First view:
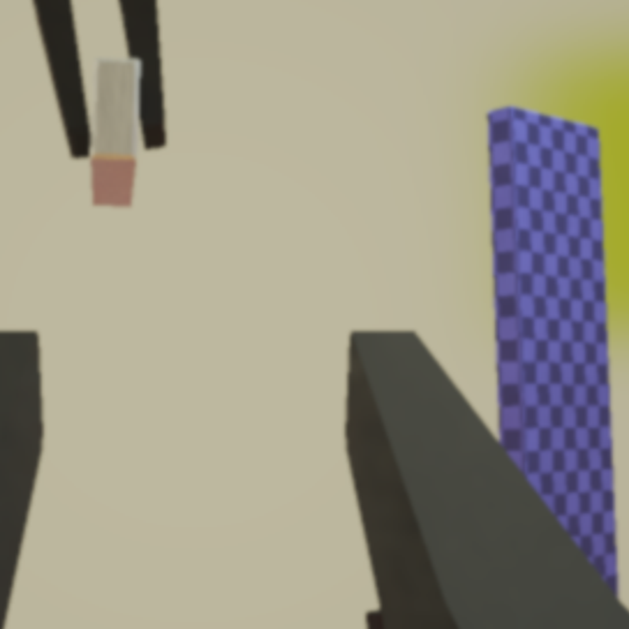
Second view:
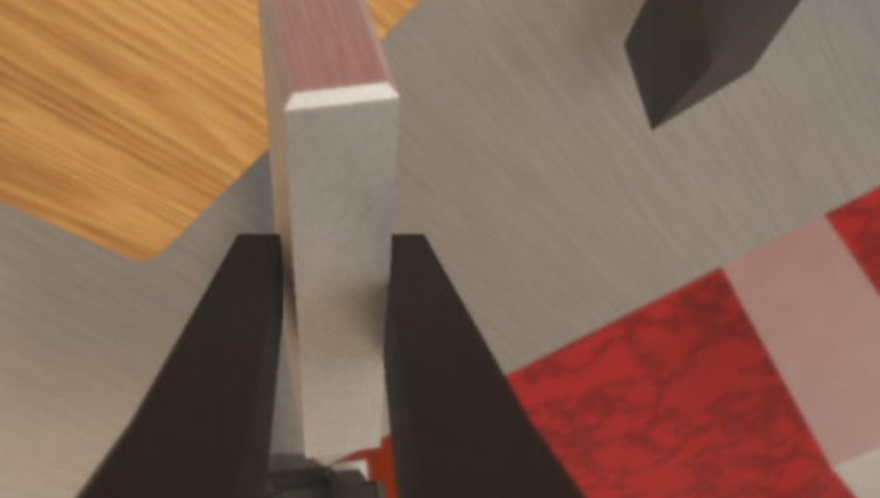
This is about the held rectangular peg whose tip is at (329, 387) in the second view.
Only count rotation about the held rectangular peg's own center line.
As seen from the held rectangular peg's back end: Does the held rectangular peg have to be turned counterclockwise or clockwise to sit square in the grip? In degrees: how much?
clockwise, 10°
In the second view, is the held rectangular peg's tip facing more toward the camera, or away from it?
away
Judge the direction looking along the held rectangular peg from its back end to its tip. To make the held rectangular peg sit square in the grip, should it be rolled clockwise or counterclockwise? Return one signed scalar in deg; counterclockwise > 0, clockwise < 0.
-10
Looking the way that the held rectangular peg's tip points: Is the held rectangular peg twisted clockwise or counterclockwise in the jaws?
counterclockwise
